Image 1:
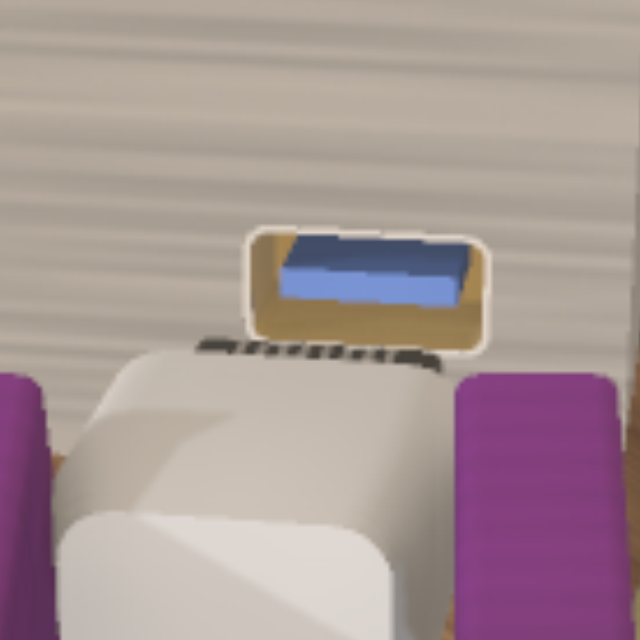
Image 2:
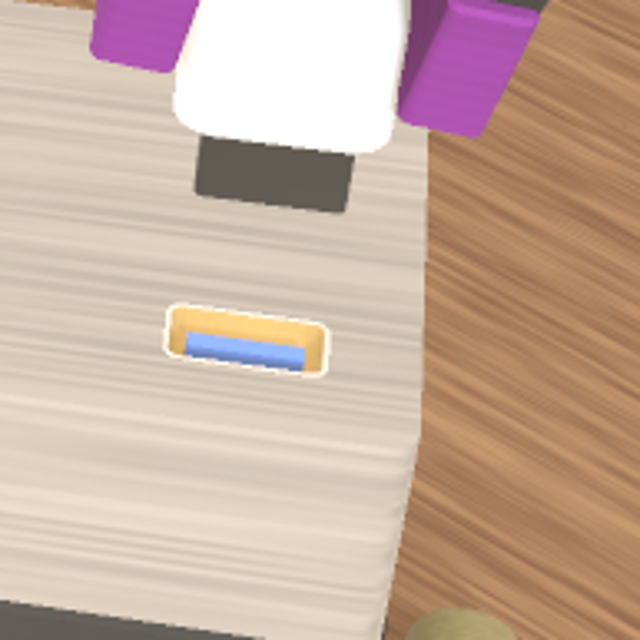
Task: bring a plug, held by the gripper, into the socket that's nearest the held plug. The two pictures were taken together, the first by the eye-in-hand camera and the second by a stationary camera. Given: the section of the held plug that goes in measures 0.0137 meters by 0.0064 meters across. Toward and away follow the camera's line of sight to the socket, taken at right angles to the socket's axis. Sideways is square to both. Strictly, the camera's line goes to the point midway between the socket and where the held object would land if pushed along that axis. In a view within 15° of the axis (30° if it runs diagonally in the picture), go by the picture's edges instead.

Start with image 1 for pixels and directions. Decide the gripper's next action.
It's lined up and straight, so push it straight in.

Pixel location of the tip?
(319, 397)

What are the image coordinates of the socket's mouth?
(366, 291)

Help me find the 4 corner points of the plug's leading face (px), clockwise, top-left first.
(197, 335), (443, 350), (441, 457), (198, 442)

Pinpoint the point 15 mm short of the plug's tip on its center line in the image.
(272, 504)

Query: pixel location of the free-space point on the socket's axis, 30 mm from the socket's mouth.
(286, 480)

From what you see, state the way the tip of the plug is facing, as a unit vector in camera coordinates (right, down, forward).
[0.12, -0.40, 0.91]

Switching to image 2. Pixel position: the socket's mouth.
(246, 340)

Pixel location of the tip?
(270, 184)

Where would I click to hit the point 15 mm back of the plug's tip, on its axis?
(290, 54)

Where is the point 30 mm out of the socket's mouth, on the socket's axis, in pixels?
(286, 87)

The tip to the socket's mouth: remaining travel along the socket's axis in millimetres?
18.6 mm

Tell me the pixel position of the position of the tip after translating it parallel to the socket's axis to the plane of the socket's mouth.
(246, 338)

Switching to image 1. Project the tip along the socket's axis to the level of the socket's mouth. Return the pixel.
(366, 288)

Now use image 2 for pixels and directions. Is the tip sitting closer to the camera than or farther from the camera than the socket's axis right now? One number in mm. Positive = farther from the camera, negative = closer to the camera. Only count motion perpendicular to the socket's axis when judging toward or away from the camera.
0.2
